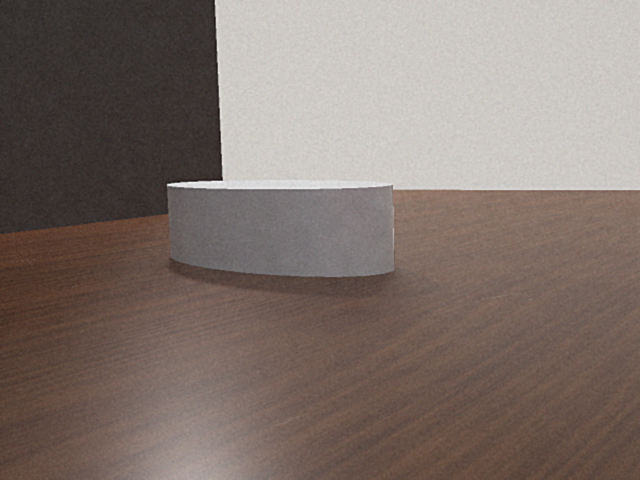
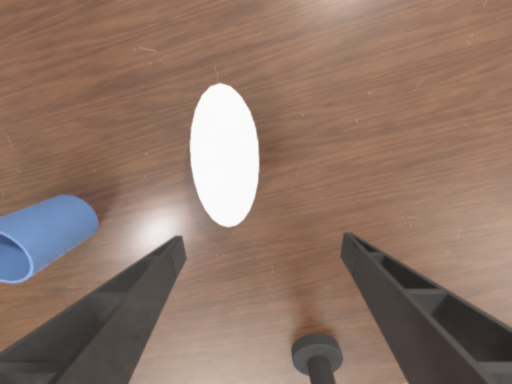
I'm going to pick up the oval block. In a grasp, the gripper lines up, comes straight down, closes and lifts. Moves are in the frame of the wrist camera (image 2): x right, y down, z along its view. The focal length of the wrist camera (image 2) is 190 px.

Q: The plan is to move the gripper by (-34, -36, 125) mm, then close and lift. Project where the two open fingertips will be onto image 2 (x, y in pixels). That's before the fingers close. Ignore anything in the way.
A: (194, 188) and (266, 186)

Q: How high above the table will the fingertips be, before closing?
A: 15 mm

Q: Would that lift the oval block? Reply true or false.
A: true

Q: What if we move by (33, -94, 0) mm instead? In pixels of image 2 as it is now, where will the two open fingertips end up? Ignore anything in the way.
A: (242, 82) and (400, 76)

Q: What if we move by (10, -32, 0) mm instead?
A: (203, 190) and (360, 186)

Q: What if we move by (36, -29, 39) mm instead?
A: (250, 195) and (365, 192)

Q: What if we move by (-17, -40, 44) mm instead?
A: (184, 181) and (295, 178)

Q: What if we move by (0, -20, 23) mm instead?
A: (197, 208) and (326, 205)

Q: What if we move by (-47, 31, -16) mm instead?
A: (74, 322) and (256, 320)

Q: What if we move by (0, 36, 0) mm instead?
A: (184, 310) and (341, 309)
